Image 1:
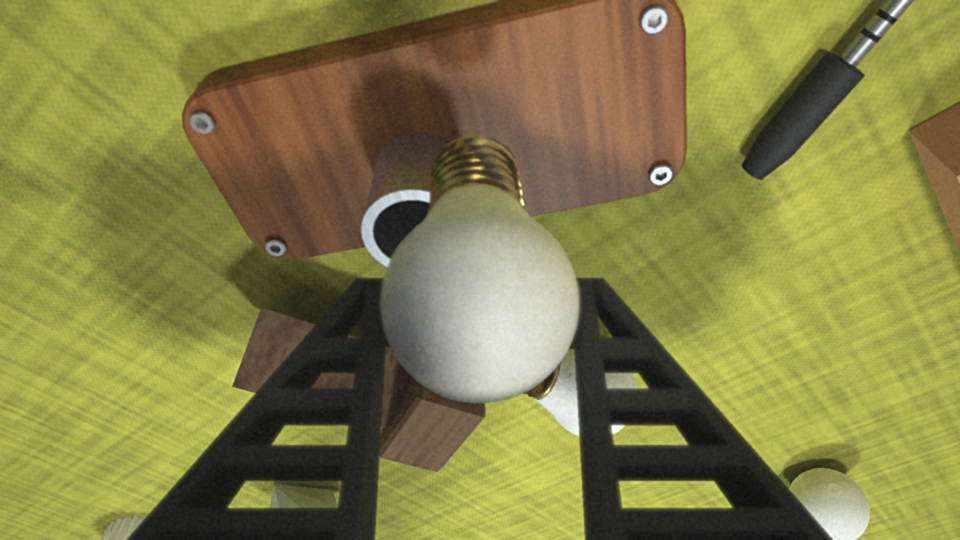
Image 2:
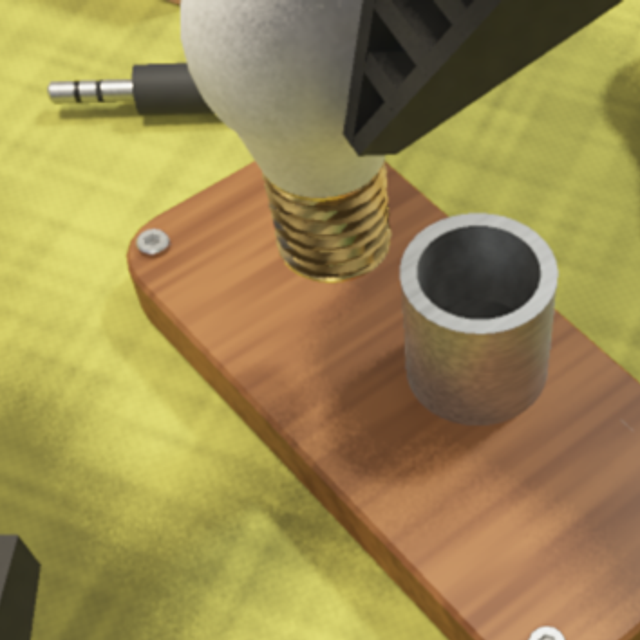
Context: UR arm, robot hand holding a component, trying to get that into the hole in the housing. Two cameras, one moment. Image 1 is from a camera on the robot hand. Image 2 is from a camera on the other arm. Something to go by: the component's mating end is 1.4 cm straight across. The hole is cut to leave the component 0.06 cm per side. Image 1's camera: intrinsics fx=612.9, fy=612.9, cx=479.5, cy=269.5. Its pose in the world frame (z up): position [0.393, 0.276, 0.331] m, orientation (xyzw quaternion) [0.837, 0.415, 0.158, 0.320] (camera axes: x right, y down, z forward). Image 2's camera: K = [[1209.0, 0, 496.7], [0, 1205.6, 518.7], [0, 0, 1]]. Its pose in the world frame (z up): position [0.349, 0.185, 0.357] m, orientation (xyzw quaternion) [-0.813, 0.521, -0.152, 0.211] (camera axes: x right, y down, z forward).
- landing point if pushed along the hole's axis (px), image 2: [335, 253]
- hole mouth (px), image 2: [478, 271]
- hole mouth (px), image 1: [415, 235]
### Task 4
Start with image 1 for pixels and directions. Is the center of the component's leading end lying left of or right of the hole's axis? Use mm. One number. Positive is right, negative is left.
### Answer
9.0
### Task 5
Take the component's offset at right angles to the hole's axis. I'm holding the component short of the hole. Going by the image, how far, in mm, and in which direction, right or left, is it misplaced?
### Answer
9.0 mm, right
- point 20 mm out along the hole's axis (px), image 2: [481, 144]
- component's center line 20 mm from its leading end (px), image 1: [477, 253]
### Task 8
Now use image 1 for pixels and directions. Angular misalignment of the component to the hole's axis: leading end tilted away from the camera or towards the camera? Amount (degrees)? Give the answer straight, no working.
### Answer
0.0°
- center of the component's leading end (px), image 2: [334, 243]
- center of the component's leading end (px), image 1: [474, 172]
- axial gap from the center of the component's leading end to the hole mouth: 1.8 mm
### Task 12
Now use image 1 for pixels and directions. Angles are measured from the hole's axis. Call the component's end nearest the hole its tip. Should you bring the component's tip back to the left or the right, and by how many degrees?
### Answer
The right, 1.6°
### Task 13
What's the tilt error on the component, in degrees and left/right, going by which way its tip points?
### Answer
1.6° left
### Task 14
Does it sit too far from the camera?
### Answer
No.
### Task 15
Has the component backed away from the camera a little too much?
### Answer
No
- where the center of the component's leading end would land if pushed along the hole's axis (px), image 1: [474, 166]
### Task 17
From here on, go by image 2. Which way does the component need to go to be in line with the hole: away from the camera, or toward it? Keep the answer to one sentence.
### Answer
It needs to go toward the camera.
